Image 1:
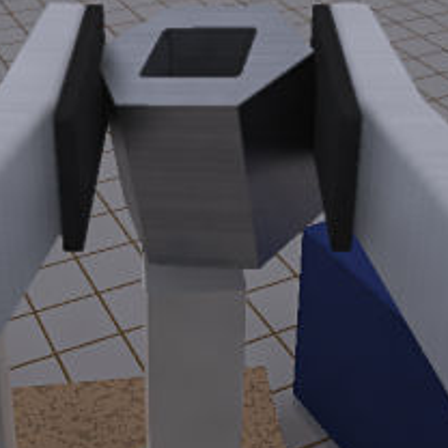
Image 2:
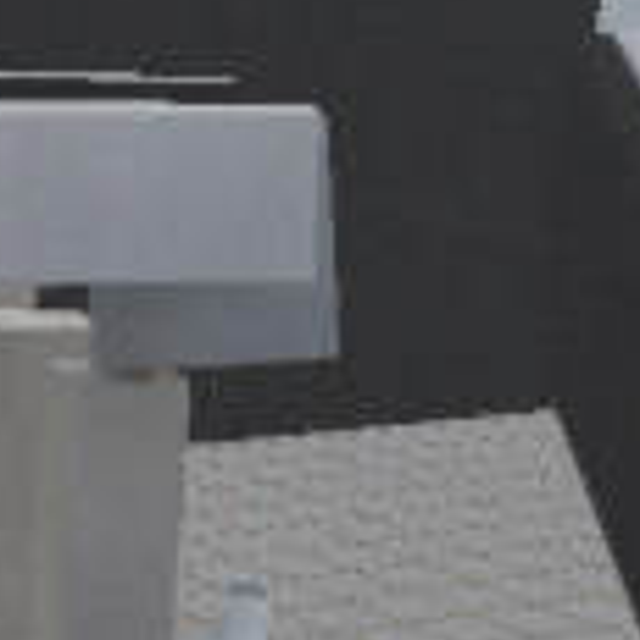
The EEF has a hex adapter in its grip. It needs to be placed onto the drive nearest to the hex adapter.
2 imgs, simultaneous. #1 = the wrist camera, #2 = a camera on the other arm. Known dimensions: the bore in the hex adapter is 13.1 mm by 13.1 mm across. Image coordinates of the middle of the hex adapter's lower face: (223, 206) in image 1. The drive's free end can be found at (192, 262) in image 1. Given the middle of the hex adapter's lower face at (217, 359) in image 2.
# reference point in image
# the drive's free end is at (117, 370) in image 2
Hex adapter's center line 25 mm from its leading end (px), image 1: (199, 51)
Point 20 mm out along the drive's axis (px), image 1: (192, 129)
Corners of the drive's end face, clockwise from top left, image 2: (45, 359), (156, 359), (192, 382), (76, 382)
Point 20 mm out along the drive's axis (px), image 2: (127, 187)
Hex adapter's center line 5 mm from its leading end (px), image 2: (214, 312)
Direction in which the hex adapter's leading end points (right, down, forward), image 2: [0.05, 1.00, -0.03]
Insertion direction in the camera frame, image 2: [-0.05, 0.99, 0.10]
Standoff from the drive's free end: 2 mm
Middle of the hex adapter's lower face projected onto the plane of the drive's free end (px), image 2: (215, 380)
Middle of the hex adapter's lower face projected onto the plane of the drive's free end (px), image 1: (223, 220)

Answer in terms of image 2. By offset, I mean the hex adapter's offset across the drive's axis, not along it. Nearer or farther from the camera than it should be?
nearer

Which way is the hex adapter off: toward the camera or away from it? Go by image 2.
Toward the camera, 2 mm.

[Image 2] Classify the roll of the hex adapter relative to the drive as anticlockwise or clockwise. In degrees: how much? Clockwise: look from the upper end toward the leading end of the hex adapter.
Clockwise, 20.1°

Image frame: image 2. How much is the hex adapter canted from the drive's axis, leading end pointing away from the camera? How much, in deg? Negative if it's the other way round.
-6.9

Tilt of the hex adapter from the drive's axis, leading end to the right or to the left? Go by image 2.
Right
